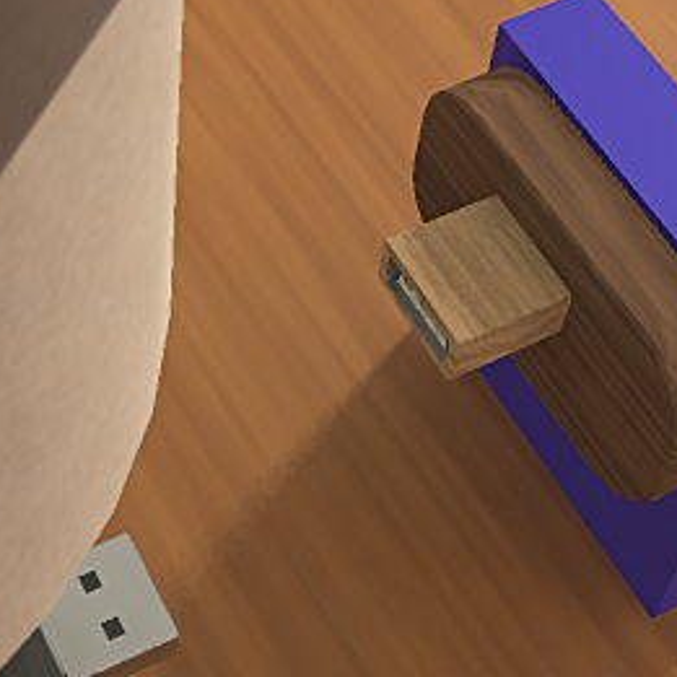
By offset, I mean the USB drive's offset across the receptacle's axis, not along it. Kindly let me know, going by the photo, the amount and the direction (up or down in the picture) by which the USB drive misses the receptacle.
Down, 15.5 mm

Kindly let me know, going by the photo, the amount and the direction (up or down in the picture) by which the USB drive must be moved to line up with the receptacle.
Up, 15.5 mm

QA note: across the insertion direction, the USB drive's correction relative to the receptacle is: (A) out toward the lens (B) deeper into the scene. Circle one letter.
B

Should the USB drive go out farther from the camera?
Yes
